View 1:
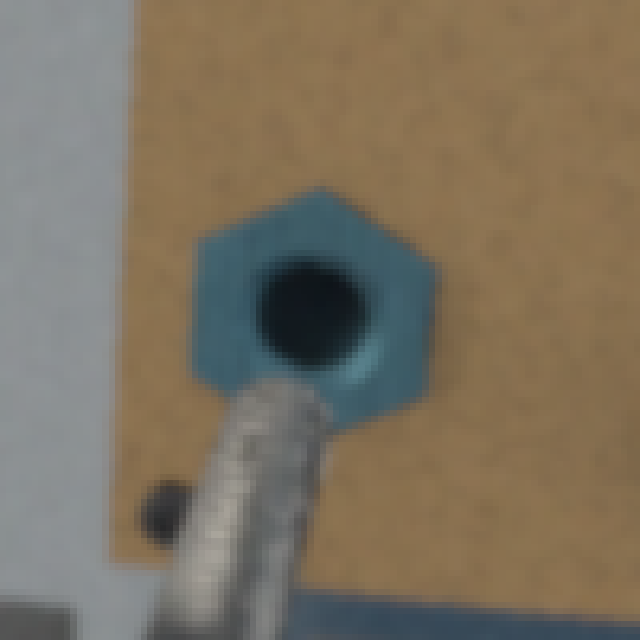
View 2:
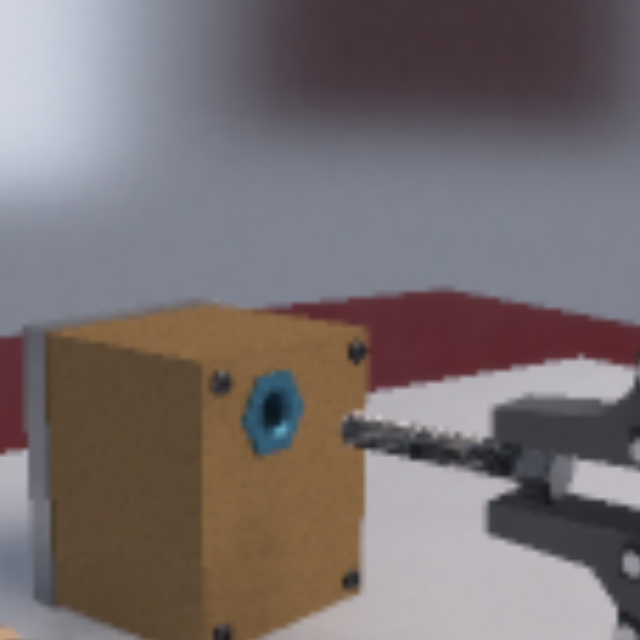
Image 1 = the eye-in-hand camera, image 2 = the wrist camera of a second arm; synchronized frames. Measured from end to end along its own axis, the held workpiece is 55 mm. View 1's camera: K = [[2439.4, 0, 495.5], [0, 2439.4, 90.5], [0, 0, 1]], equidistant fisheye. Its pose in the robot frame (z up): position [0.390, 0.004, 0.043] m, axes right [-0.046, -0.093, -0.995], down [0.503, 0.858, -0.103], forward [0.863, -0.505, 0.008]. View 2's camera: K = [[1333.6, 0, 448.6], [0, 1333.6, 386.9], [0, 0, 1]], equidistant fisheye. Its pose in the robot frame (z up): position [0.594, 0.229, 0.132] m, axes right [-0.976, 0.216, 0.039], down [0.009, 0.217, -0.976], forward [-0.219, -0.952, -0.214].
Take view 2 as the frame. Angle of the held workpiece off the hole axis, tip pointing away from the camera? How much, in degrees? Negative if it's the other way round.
0
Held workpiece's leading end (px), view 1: (278, 426)
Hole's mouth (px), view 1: (310, 324)
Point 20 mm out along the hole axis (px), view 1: (280, 422)
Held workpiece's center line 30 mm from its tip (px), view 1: (218, 623)
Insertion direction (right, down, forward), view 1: [0.03, -0.26, 0.96]
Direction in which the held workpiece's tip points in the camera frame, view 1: [0.04, -0.26, 0.96]
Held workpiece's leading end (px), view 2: (350, 428)
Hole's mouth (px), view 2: (276, 413)
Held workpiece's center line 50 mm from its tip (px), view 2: (542, 468)
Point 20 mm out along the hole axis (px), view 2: (343, 427)
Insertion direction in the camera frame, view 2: [-0.83, -0.15, 0.53]
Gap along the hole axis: 21.7 mm
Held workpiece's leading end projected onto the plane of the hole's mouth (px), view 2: (277, 413)
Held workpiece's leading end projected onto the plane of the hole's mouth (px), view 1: (311, 318)

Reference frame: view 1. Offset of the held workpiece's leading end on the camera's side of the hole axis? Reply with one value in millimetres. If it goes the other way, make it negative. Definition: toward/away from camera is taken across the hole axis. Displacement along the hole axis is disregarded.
0.4

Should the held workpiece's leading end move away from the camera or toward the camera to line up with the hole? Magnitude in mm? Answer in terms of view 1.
Away, 0.4 mm
